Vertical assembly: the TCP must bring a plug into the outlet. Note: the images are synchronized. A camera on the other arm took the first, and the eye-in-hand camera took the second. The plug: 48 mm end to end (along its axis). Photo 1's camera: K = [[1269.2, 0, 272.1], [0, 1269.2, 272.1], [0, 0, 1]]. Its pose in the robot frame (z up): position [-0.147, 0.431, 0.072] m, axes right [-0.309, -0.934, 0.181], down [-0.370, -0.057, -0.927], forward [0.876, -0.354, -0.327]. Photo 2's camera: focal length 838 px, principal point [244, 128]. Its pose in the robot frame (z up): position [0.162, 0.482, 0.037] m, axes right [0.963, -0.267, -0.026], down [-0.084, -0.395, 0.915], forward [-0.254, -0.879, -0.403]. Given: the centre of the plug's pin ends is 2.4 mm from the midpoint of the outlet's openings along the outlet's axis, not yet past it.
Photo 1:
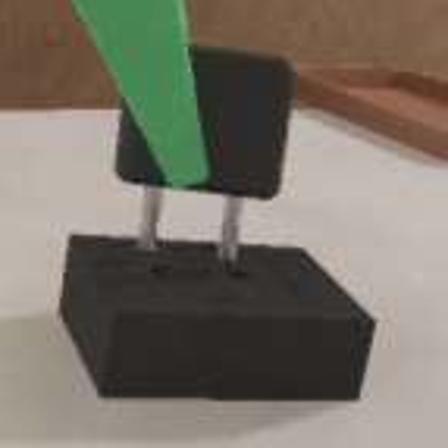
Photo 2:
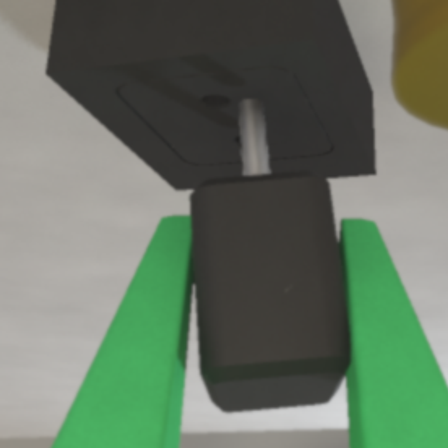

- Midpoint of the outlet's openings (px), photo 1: [201, 272]
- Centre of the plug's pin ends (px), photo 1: [186, 255]
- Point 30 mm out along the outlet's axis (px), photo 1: [223, 150]
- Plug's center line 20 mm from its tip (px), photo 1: [197, 172]
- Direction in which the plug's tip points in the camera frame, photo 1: [-0.14, 0.96, 0.23]
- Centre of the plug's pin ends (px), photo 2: [251, 125]
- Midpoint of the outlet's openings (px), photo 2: [231, 122]
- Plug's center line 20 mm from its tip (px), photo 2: [260, 227]
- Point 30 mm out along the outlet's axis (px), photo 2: [226, 276]
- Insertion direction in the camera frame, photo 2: [0.03, -0.91, 0.40]
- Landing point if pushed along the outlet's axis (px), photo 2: [251, 114]
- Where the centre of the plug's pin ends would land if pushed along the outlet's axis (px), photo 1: [184, 264]
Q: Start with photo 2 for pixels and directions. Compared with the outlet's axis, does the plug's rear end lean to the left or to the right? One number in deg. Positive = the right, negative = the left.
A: 6
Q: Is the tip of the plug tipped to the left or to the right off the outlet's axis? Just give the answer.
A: Left
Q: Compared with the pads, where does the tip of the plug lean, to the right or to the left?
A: Left
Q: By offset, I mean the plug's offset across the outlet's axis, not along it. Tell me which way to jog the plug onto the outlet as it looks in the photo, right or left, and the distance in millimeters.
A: Left, 3.6 millimeters
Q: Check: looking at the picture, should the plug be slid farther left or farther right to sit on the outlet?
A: Farther left
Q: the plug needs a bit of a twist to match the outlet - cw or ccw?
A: ccw
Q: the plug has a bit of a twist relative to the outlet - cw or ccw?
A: cw
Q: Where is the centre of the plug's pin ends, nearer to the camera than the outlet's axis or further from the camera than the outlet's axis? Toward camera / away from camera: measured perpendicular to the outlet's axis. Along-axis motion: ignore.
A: Nearer
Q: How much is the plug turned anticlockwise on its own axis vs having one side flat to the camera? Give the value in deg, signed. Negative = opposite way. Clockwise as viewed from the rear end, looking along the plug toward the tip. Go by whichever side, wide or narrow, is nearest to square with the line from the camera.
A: -2
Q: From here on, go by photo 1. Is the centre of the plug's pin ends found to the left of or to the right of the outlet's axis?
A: Left
